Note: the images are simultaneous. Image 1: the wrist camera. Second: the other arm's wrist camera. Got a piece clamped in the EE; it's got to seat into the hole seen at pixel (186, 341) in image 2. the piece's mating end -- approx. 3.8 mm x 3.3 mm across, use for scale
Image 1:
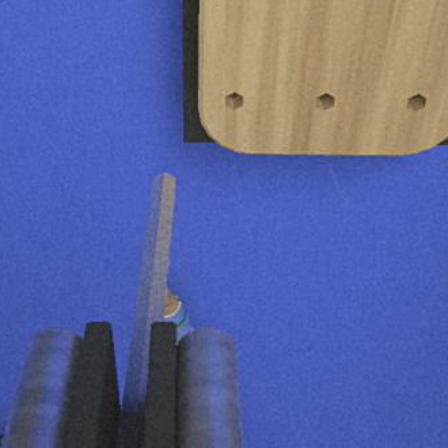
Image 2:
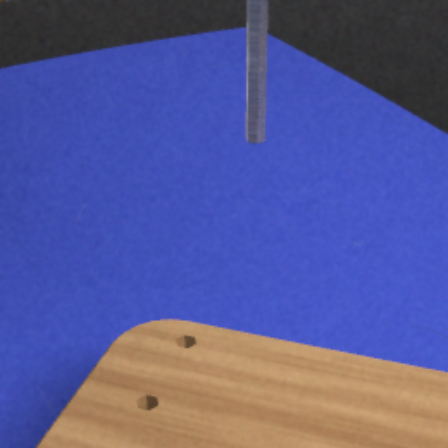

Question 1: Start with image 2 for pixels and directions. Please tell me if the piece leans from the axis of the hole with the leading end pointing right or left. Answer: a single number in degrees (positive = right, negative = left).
-1

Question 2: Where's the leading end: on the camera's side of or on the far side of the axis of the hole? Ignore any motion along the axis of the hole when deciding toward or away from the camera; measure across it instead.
Far side

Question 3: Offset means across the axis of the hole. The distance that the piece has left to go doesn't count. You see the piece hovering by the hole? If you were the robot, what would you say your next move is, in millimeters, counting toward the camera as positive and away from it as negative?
+8.0 mm

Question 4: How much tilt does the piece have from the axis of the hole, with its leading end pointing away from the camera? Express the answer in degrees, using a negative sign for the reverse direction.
-1
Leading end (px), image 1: (164, 181)
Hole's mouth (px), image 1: (234, 101)
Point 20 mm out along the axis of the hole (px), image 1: (238, 157)
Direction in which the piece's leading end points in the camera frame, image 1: [0.04, -0.55, 0.83]
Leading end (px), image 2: (255, 140)
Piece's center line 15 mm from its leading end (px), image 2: (256, 63)
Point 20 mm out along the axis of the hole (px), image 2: (181, 257)
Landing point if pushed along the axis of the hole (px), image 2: (254, 316)
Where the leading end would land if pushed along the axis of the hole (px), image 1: (175, 57)
